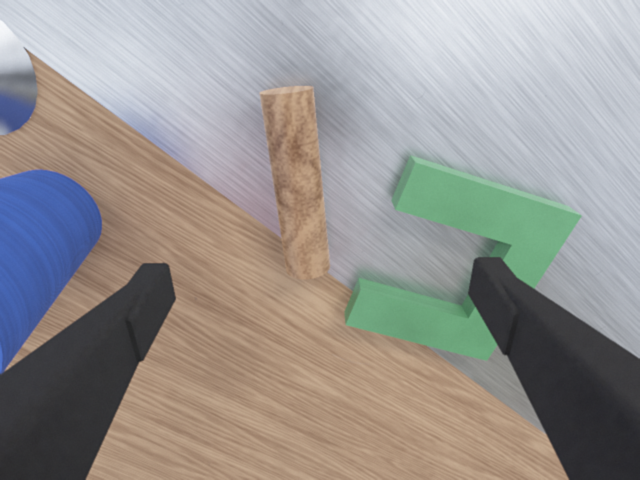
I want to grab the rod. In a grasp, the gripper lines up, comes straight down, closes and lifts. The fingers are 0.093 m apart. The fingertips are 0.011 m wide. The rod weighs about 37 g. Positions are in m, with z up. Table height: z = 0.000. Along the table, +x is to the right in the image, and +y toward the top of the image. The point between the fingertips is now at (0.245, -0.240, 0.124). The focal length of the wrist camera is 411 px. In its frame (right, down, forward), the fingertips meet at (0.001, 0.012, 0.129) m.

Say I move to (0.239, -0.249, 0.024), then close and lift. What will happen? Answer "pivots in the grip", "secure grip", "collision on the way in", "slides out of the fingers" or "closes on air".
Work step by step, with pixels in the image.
Open fingertips: (224, 196) and (396, 193)
Their height above the table: 0.024 m
Way in: clear.
The fingers overlap it by 0.004 m from their tips.
They meet a corner or a slope.
That's too steep for friction to hold.
Answer: slides out of the fingers

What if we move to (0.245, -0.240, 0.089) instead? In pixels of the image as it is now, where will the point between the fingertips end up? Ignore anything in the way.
(320, 230)

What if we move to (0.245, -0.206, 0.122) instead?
(321, 172)

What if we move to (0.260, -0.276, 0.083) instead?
(354, 297)

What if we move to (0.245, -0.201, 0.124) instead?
(323, 156)
